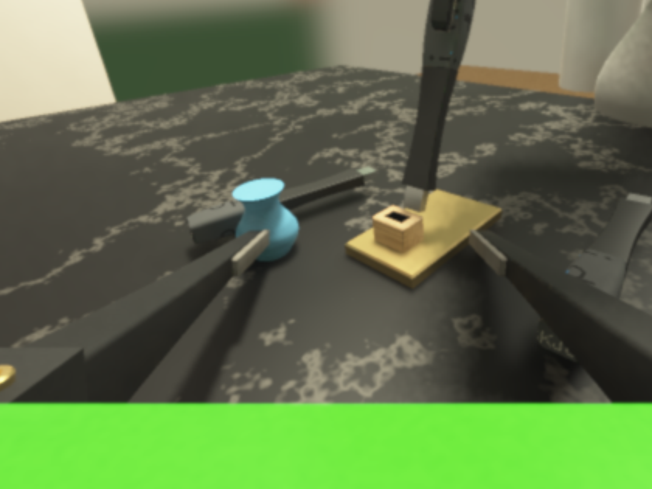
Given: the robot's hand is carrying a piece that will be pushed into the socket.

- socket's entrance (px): (397, 216)
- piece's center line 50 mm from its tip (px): (439, 71)
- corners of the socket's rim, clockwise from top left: (384, 216), (393, 210), (410, 217), (401, 222)
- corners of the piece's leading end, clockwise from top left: (402, 207), (408, 206), (425, 211), (419, 212)
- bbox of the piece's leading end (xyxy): [402, 206, 425, 212]
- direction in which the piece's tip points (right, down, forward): [-0.16, 0.97, 0.16]

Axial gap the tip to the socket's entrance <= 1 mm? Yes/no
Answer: yes
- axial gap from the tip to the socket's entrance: 0.9 mm
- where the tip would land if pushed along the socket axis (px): (414, 211)
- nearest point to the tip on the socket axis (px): (397, 214)

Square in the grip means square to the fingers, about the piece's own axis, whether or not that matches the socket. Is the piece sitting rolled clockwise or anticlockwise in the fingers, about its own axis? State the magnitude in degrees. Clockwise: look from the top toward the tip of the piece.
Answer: Unclear from this view: probably between 34° clockwise and 3° anticlockwise. I'd look again from closer, or from another side.

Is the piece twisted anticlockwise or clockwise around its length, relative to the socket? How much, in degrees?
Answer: Unclear from this view: somewhere between 4° clockwise and 33° anticlockwise. A closer look or another angle would help.

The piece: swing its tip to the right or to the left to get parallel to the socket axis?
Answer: right

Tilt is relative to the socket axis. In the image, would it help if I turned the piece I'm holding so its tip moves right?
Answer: Yes

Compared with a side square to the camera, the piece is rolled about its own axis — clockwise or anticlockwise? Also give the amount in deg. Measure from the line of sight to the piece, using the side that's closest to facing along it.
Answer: Can't tell exactly from this view: probably between 51° clockwise and 14° clockwise. I'd look again from closer, or from another side.

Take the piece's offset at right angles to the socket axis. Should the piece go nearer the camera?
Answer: Yes

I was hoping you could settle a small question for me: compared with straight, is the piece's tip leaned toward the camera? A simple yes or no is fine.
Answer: Yes

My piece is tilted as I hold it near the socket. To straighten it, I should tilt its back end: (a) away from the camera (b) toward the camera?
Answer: b
